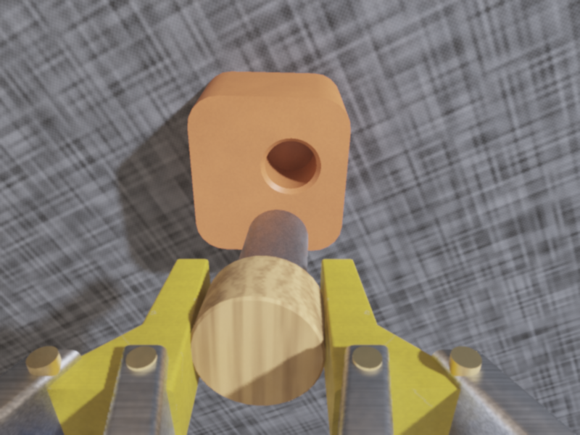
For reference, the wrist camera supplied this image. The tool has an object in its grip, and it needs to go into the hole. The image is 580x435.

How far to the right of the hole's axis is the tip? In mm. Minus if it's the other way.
-3.5

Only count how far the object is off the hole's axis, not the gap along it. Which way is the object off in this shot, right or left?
It's off to the left.

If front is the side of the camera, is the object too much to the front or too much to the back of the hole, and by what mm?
Too much to the back, 4.9 mm.

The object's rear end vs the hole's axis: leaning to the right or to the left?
Left

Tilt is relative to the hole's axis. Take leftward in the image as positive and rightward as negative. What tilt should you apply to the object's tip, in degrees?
3°

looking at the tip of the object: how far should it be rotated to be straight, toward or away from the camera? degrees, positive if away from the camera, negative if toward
-6°

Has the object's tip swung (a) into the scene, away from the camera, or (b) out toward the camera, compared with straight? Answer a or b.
a
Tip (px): (277,237)
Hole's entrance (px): (290,167)
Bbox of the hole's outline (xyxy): [265, 142, 316, 190]
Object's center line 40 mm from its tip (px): (261,330)
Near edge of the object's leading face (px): (278,209)
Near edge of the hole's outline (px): (291,142)
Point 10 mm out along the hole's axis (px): (290,179)
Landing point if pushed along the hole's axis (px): (280,180)
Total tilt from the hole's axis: 7°
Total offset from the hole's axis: 6.0 mm
